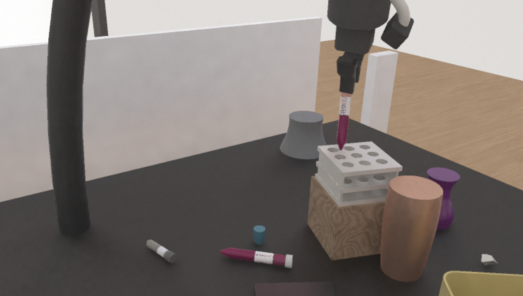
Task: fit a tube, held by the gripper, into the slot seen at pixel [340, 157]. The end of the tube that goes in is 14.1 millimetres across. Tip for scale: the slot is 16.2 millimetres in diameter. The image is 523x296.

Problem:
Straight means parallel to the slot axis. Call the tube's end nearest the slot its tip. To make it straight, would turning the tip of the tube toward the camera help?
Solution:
No
